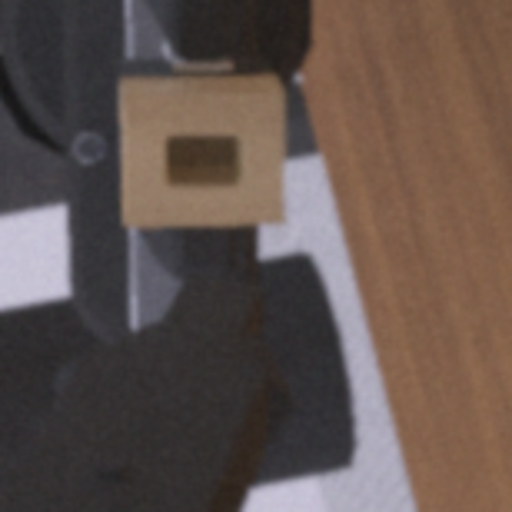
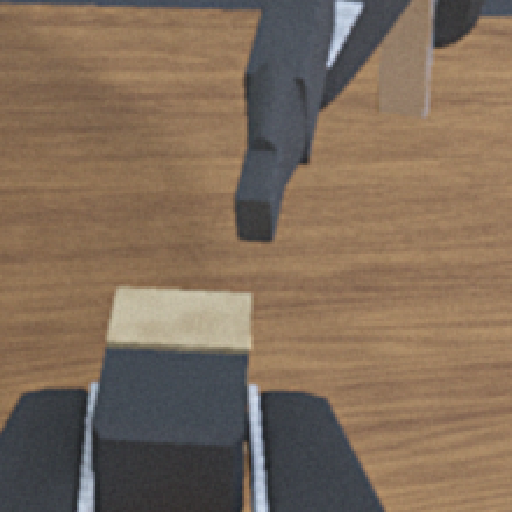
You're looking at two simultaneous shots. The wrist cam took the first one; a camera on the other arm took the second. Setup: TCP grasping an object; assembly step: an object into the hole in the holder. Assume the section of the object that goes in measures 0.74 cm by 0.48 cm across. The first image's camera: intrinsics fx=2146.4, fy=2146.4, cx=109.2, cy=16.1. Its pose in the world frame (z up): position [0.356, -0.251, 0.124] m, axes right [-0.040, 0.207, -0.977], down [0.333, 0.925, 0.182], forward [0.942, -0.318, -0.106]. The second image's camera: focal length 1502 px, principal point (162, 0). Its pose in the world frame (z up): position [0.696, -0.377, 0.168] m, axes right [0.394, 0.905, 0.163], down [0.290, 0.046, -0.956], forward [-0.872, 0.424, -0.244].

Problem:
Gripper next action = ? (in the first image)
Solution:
Swing the object's rear end 15 degrees right and 8 degrees up in the image, pivoting on its leading end. Turn it 4 degrees counterclockwise, as seen from its rear end. Shift the object 7 mm up in the image. Then push it straight in.
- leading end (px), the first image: (222, 304)
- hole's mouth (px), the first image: (204, 160)
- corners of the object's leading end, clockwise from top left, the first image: (183, 274), (264, 284), (262, 334), (181, 323)
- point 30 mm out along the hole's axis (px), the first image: (225, 230)
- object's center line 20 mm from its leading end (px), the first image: (174, 401)
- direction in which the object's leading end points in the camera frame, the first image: [0.24, -0.27, 0.93]
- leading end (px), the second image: (253, 221)
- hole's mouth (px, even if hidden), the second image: (183, 358)
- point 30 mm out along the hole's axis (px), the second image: (198, 221)
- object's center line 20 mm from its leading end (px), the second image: (277, 119)
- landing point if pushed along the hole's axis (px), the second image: (247, 359)
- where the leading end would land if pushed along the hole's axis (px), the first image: (202, 224)
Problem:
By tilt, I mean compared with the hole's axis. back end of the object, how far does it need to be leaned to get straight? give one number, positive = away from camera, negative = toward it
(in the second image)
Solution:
+16°
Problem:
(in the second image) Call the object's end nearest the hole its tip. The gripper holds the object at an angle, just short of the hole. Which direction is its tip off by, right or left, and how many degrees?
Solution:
Left, 7 degrees
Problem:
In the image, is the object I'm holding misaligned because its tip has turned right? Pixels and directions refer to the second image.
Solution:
No
